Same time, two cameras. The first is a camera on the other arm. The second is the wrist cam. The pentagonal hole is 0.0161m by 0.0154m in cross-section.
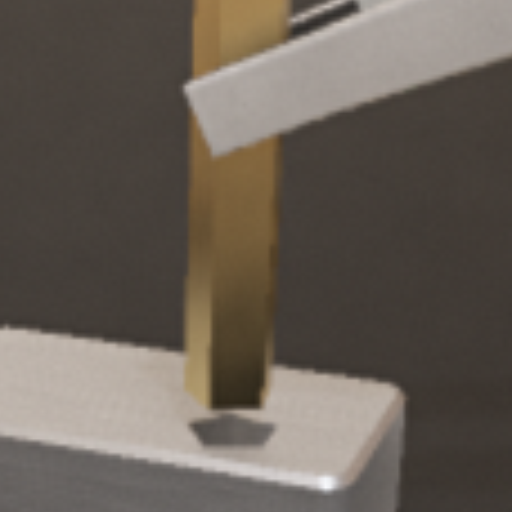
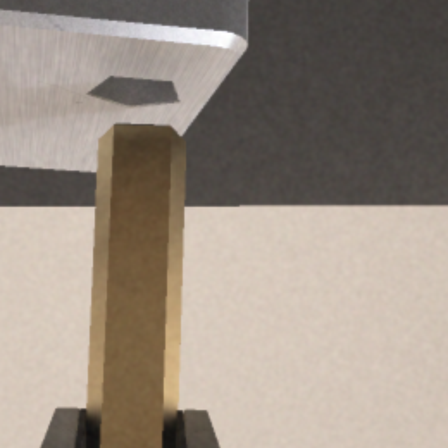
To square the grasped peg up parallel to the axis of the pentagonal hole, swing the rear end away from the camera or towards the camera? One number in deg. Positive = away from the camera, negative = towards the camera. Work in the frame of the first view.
0

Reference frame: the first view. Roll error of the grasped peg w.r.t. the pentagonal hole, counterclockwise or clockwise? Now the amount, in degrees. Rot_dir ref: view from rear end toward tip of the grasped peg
8° counterclockwise

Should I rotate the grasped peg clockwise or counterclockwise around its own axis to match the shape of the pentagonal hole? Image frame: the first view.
Clockwise

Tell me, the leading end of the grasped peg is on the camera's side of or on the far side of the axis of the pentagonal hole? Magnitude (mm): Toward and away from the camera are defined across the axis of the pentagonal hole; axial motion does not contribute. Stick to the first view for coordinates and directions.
1 mm to the camera's side

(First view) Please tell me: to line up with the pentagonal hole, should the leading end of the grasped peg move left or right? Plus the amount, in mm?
1 mm right
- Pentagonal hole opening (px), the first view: (232, 430)
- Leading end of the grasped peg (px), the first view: (229, 396)
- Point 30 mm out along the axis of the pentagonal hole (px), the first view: (238, 272)
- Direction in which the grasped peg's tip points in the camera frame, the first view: [0.00, 0.89, 0.45]
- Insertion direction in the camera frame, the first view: [0.00, 0.89, 0.45]
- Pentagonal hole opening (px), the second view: (135, 93)
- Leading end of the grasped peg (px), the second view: (142, 134)
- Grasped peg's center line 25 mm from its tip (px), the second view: (137, 278)
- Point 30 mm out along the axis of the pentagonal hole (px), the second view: (129, 264)
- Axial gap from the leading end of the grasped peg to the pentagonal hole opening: 7 mm
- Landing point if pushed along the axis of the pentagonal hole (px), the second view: (144, 94)
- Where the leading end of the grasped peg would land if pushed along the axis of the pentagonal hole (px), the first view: (228, 433)
